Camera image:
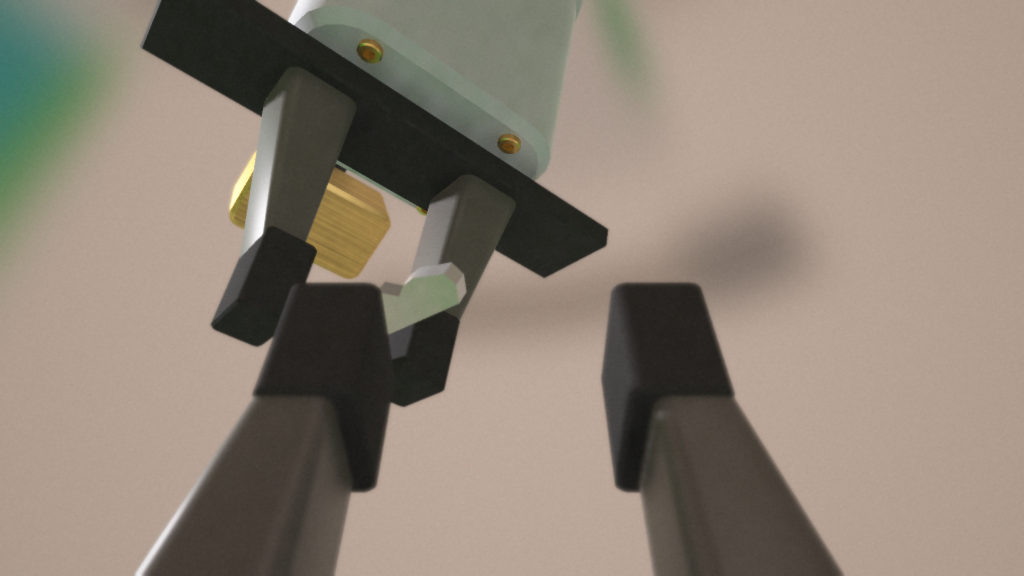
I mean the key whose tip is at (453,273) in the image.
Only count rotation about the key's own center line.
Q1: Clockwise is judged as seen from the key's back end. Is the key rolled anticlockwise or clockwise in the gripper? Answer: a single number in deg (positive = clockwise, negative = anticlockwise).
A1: -17
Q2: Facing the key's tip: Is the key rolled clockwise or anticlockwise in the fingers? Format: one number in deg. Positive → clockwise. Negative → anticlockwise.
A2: 17
